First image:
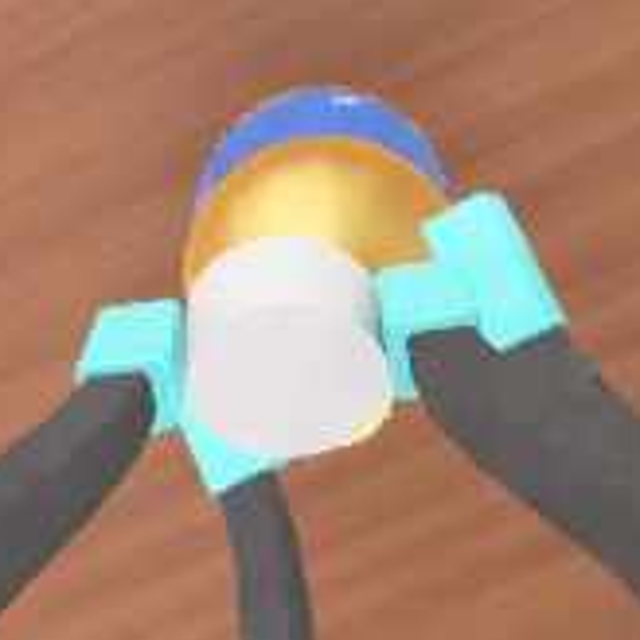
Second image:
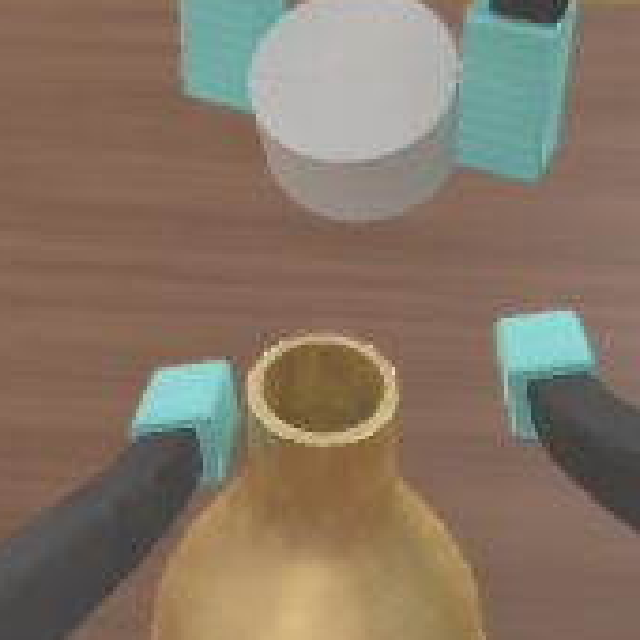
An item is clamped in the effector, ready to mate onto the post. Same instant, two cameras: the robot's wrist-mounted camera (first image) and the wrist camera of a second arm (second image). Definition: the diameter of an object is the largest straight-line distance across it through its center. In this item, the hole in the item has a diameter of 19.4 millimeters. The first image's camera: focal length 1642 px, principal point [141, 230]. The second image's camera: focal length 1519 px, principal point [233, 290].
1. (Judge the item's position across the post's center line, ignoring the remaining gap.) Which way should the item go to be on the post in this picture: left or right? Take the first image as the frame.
right

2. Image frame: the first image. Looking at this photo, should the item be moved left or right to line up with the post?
It should be moved right.

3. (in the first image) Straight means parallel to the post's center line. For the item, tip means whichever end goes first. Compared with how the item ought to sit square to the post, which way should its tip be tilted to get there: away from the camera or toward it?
Away from the camera

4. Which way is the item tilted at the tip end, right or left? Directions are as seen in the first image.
Left

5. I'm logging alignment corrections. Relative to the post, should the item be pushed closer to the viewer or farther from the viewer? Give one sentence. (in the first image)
It should be pushed farther from the viewer.

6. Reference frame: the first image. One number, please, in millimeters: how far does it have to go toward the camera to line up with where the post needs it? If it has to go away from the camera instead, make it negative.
-18.7 mm

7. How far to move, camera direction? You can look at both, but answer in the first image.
18.7 mm away from the camera.
